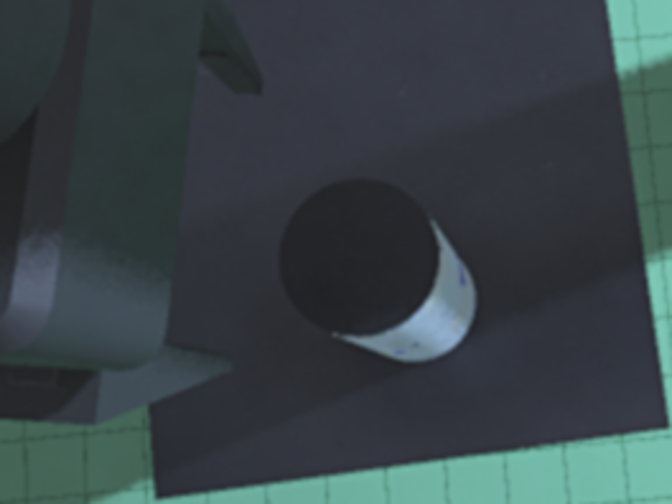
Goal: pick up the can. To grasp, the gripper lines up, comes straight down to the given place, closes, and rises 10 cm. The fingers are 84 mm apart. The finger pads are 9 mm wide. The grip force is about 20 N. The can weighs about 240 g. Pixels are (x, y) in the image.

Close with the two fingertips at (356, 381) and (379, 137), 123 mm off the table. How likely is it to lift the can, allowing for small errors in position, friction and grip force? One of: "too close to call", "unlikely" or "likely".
likely
